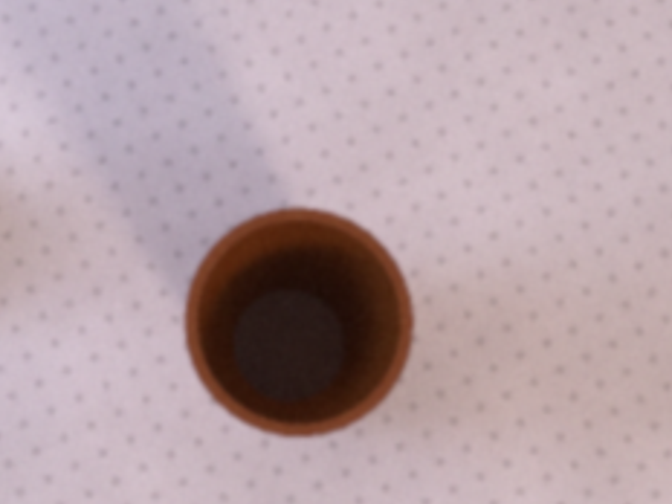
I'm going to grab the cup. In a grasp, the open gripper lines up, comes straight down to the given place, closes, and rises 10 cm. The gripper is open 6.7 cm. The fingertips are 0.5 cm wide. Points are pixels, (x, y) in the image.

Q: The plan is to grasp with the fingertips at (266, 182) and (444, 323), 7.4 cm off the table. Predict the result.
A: It slips out as the fingers close.
